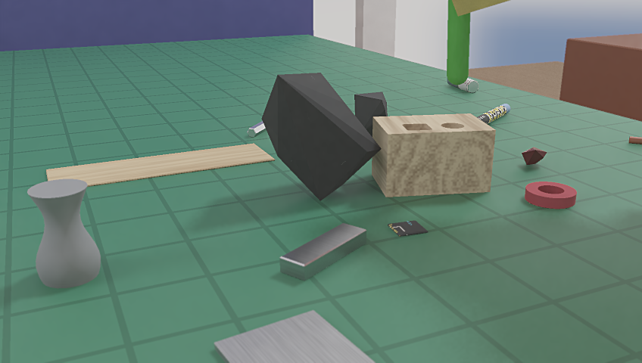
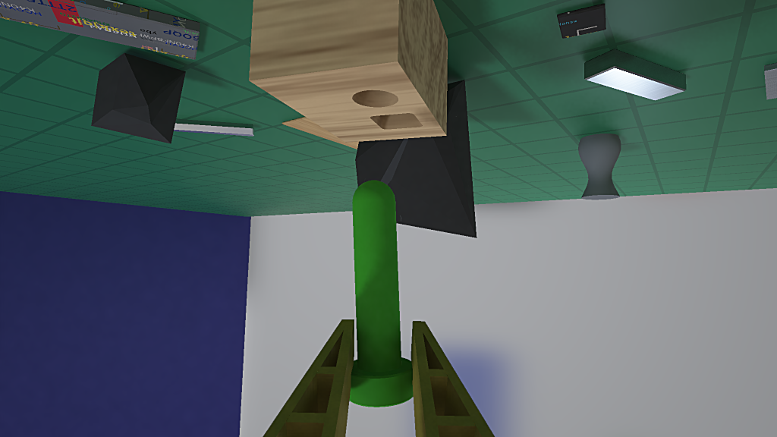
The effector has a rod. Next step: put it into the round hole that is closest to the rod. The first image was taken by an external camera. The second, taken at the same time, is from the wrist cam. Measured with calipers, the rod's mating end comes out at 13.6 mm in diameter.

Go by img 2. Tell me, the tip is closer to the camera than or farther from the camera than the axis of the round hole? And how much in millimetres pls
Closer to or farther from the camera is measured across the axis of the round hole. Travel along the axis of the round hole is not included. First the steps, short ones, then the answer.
Img 2: tip at (373, 180), round hole at (375, 99)
Img 1: tip at (457, 84), round hole at (452, 125)
Let g be the gap along the axis, d the offset away from img 2's camera, and s the offset to the right in img 2
s ≈ 0.0 mm
In img 2 it looks 24.7 mm out along the axis: 0.93 g + 0.36 d = 24.7
In img 1 it looks 1.2 mm across the axis (right is positive): -1.0 d - 0.03 s = 1.2
Solving: g = 27.0 mm, d = -1.2 mm
Final answer: 1.2 mm closer
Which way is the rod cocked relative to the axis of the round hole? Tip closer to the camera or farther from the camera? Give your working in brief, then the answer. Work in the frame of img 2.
If it were straight, the rod would be seen about 80° from end-on
It's seen about 82° from end-on
Its rear end leans 82 - 80 = 2° farther from the camera, so its tip points closer to the camera
Final answer: closer
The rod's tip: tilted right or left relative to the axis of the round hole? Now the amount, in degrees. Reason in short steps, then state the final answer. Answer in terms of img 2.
Tip at (373, 180)
50 mm back along its center line: (378, 341)
If it were straight, that would be at (368, 343)
The difference has a component of 10.2 px right
At about 3.27 px/mm, that's 10.2 / 3.27 = 3.1 mm
Its rear end leans asin(3.1 / 50) = 4° that way, so its tip points left
Final answer: 4° left
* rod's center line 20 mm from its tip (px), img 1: (458, 52)
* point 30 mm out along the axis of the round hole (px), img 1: (455, 79)
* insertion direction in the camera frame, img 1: [0.00, 0.94, 0.33]
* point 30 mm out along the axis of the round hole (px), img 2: (372, 191)
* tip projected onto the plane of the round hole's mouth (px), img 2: (375, 97)
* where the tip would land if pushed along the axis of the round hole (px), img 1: (454, 125)
